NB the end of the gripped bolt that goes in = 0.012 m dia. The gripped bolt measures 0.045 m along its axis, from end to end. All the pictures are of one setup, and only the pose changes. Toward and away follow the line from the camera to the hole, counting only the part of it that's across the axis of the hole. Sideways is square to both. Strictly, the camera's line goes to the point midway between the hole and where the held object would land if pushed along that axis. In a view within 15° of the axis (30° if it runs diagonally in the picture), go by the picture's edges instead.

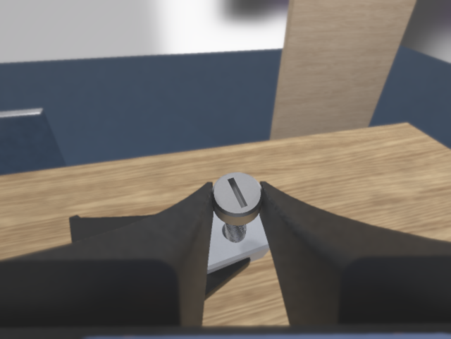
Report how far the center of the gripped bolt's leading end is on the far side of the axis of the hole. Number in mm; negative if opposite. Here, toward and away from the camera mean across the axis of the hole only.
-6
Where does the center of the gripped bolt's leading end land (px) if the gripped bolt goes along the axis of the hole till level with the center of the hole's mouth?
(232, 240)
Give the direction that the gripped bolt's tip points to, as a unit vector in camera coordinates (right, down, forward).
[0.01, 0.58, 0.81]

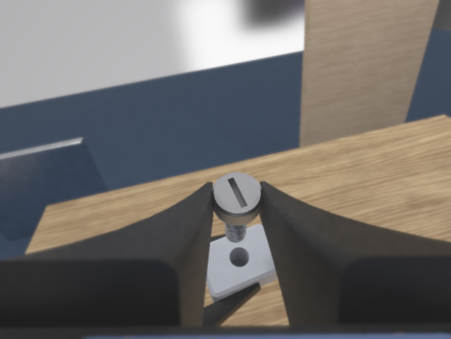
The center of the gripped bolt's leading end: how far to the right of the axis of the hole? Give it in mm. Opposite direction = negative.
-3
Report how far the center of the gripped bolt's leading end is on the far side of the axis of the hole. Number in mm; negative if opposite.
4
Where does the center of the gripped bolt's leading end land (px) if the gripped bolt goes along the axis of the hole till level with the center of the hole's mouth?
(234, 249)
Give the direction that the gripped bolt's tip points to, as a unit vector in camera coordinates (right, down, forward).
[0.01, 0.58, 0.81]
